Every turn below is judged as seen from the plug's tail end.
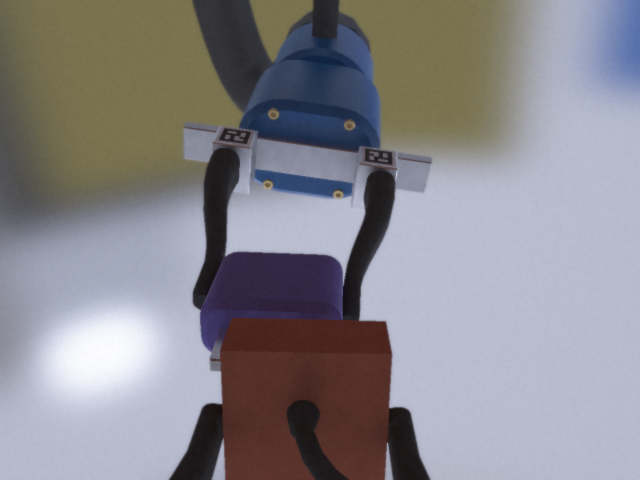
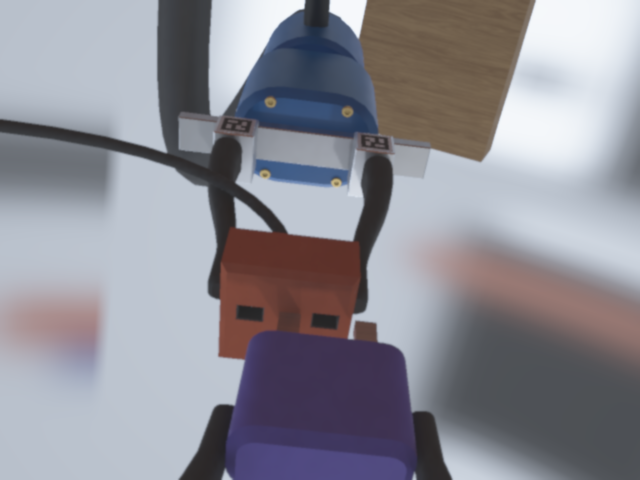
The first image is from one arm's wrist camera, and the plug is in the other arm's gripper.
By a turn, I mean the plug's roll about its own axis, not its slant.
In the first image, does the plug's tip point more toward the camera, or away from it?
toward

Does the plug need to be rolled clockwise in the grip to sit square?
no
